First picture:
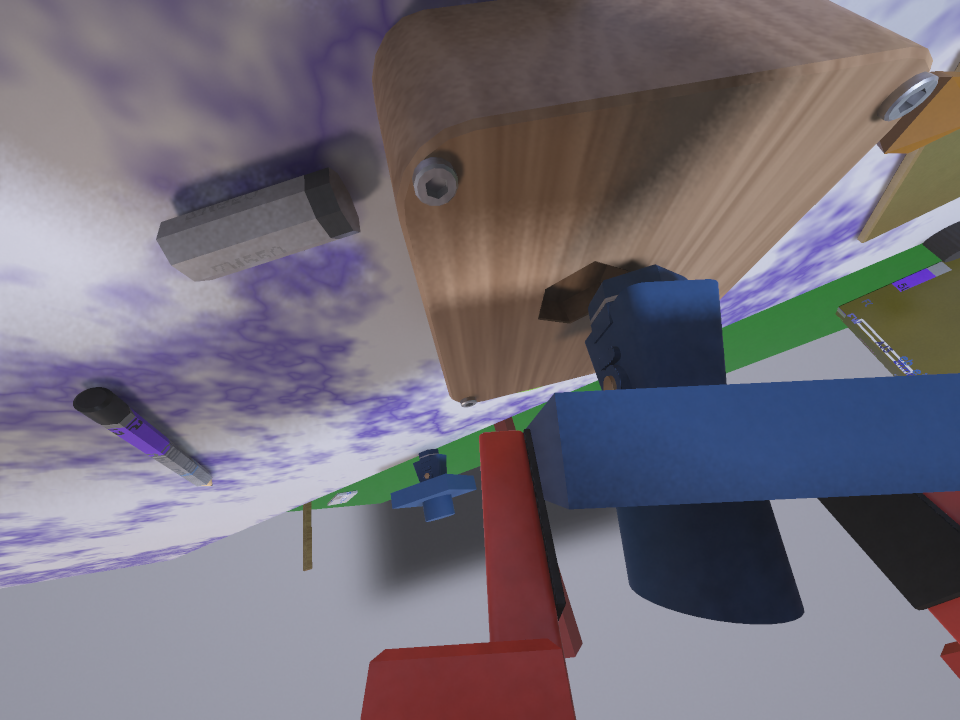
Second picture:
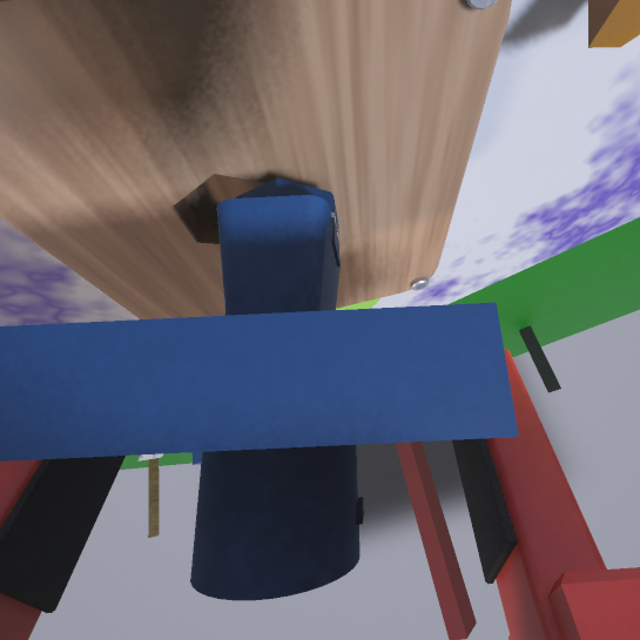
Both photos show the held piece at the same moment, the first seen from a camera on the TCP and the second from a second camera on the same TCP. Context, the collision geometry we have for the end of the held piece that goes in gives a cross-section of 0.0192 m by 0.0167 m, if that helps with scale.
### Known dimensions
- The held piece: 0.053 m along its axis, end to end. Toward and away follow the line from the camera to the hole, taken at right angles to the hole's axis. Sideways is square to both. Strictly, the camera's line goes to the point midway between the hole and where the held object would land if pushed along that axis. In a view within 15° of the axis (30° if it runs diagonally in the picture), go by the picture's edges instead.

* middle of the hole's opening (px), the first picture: (581, 296)
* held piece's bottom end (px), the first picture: (633, 291)
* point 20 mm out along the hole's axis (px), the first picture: (622, 378)
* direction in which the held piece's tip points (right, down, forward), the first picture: [-0.04, -0.94, 0.34]
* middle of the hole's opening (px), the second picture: (235, 215)
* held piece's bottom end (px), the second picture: (289, 209)
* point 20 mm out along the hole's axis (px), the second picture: (247, 311)
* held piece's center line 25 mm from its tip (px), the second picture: (285, 348)
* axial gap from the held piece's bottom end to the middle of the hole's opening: 0.003 m
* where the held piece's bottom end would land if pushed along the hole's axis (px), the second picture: (286, 196)
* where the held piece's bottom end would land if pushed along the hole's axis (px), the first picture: (627, 280)
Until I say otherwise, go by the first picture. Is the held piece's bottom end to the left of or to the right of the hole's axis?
right
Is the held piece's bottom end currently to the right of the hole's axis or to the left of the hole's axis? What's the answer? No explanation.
right
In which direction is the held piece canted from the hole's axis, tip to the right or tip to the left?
right
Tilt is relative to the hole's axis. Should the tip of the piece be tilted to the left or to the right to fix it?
The tip should be tilted to the left.
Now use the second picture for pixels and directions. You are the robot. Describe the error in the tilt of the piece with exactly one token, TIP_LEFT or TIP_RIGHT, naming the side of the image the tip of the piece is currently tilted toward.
TIP_RIGHT
